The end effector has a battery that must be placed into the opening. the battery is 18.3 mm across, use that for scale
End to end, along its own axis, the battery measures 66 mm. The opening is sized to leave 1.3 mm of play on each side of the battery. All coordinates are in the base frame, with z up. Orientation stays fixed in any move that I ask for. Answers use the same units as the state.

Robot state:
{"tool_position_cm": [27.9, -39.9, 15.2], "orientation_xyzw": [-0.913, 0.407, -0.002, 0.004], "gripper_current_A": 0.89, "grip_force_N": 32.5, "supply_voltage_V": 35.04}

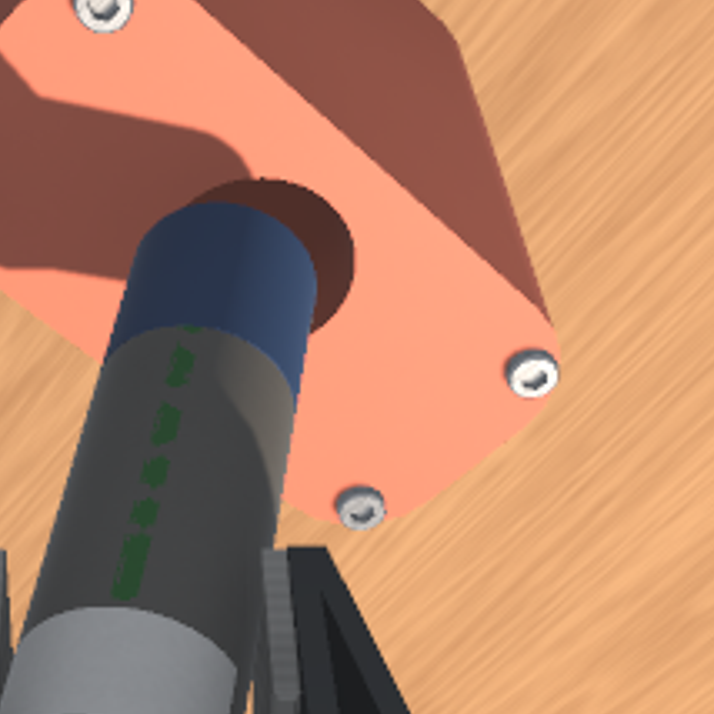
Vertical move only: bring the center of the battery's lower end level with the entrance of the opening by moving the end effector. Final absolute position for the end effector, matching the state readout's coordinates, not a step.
[27.9, -39.9, 14.2]
